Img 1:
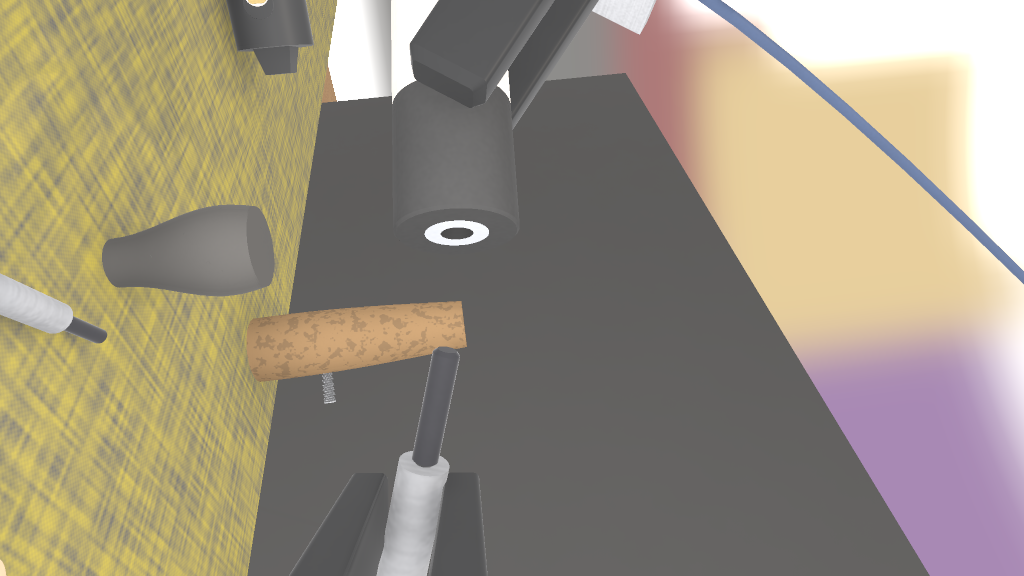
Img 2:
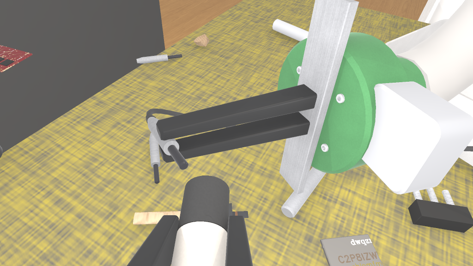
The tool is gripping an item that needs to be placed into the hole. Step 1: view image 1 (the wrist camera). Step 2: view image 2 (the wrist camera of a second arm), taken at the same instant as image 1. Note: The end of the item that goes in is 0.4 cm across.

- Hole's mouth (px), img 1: (457, 233)
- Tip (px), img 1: (447, 349)
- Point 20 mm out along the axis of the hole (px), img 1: (463, 381)
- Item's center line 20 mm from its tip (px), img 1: (421, 474)
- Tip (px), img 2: (184, 166)
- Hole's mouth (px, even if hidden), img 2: (207, 189)
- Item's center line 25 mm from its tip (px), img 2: (167, 142)
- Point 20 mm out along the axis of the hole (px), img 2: (211, 152)
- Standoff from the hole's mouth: 13.6 mm
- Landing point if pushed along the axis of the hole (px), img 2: (179, 192)
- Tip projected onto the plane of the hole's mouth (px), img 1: (444, 261)
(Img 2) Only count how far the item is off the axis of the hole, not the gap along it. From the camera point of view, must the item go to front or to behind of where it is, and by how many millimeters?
To front, 3.8 mm
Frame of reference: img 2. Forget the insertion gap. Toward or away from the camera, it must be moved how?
Toward the camera
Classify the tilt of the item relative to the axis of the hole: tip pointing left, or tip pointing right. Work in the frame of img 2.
Right
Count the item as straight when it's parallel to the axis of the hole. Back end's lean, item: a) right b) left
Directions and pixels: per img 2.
b
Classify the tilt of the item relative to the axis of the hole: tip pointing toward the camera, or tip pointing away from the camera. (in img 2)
Toward
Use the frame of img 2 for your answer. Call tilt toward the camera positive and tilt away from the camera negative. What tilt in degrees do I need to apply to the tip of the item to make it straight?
-20°
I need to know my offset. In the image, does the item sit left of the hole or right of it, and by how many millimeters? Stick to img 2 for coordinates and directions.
Left of it, 10.4 mm
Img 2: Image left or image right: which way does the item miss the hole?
Image left
